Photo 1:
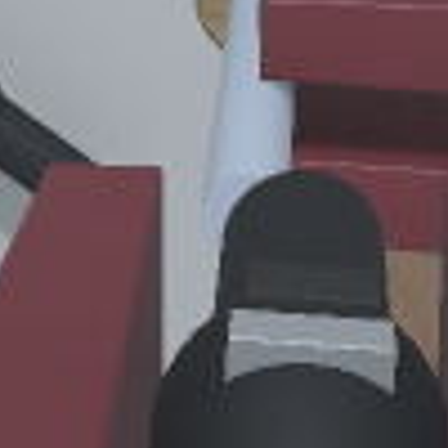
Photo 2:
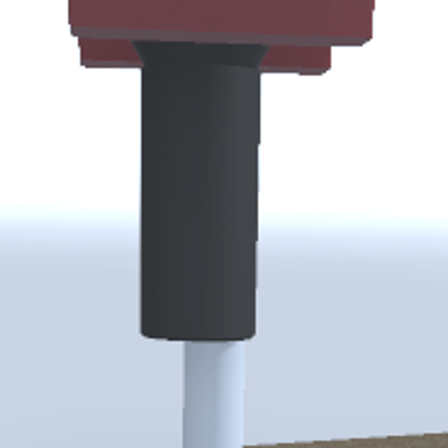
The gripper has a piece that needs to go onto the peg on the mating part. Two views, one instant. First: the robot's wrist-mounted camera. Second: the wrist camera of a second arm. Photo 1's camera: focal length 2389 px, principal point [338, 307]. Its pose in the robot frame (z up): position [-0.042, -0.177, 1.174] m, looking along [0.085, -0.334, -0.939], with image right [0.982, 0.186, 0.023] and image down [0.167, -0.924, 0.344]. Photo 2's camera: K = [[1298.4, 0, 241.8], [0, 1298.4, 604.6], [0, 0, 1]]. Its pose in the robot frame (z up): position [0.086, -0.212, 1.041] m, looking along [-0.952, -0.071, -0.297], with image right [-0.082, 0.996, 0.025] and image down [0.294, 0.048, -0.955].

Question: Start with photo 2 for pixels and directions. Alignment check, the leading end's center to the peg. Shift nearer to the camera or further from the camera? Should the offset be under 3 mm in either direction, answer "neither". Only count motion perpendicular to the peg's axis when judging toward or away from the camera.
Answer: Further
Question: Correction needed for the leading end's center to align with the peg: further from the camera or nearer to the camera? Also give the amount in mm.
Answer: Further, 3.8 mm
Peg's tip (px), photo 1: [244, 217]
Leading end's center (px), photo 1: [302, 245]
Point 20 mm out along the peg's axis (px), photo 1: [235, 328]
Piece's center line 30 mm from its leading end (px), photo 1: [299, 430]
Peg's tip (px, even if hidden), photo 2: [214, 335]
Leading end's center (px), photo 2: [197, 336]
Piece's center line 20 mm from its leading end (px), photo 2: [200, 98]
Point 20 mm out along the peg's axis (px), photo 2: [218, 104]
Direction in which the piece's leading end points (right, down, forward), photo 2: [-0.02, 0.96, 0.28]
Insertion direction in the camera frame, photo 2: [-0.02, 0.96, 0.28]
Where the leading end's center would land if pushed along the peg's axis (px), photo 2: [197, 338]
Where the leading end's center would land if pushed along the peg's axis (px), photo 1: [302, 244]
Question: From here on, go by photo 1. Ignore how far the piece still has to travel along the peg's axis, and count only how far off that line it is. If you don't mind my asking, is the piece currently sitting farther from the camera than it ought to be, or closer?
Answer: farther
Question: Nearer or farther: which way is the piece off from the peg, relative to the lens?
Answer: Farther
